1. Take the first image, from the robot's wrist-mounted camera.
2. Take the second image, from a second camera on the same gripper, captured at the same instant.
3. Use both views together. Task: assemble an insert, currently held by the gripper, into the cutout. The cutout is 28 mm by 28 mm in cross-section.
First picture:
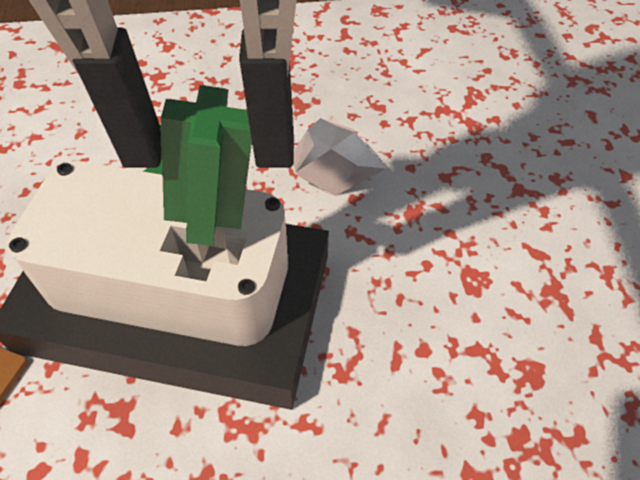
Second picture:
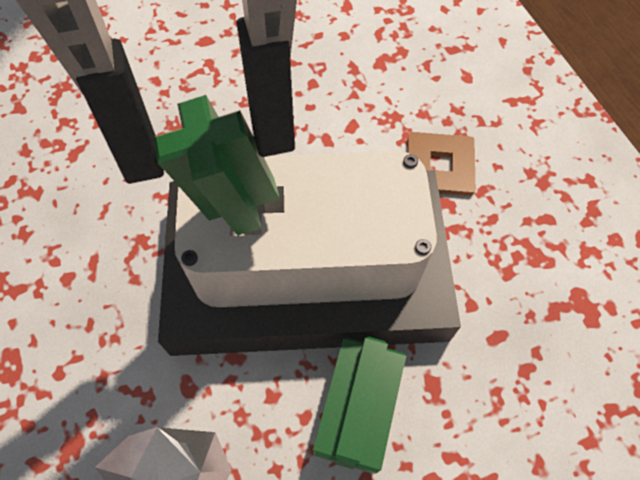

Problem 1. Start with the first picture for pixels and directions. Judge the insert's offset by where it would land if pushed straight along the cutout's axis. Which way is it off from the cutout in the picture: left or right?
Right
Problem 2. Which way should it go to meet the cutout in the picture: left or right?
Left
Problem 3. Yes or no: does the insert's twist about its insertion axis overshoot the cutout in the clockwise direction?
No
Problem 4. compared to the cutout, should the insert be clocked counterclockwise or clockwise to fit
clockwise
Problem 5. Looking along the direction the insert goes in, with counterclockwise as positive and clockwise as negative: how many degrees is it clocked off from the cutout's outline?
11.4°
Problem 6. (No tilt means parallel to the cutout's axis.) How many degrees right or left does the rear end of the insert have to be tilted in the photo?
10.6° left.
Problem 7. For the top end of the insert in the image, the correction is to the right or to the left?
left
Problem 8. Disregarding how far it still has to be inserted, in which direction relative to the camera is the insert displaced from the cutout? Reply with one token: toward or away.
away
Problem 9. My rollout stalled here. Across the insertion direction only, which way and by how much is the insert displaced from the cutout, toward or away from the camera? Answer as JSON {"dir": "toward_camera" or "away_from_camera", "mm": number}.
{"dir": "away_from_camera", "mm": 4.4}
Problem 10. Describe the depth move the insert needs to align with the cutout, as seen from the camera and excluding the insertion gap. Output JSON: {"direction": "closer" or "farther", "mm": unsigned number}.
{"direction": "closer", "mm": 4.4}
